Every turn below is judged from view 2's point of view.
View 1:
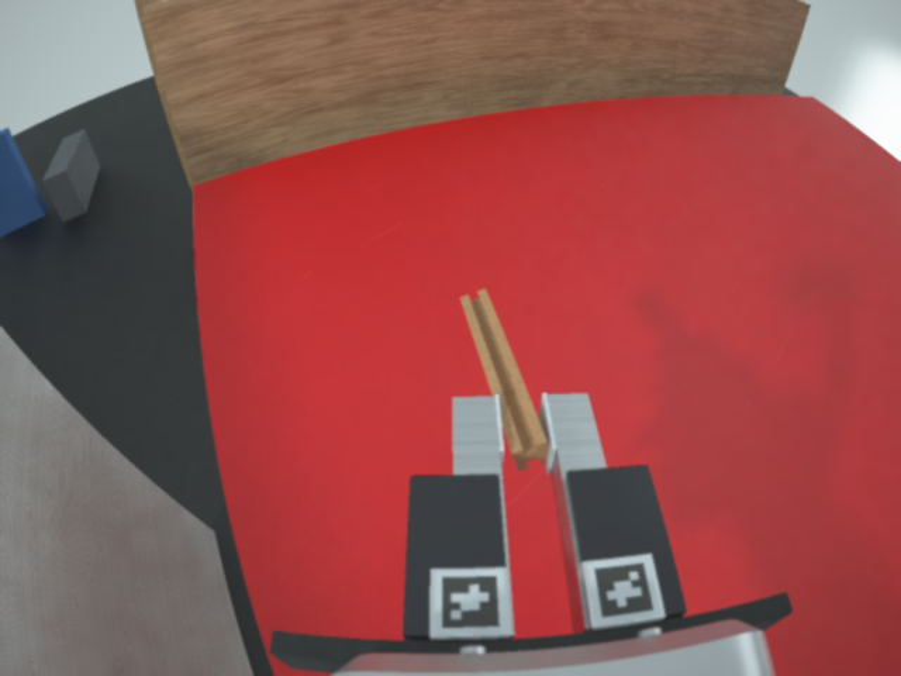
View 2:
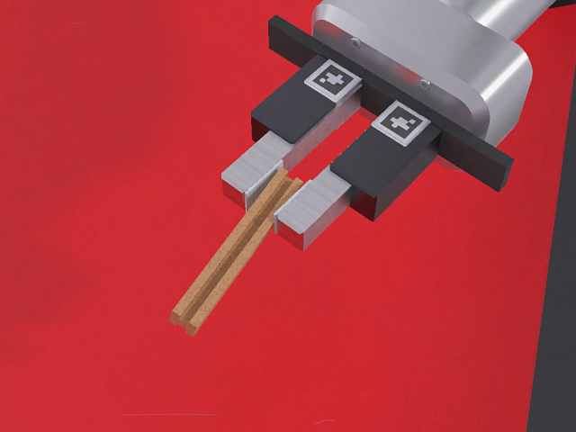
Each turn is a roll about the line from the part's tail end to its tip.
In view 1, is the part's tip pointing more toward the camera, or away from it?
Away
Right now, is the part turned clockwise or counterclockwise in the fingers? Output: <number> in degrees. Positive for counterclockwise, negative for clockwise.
-16
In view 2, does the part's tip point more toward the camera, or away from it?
Toward
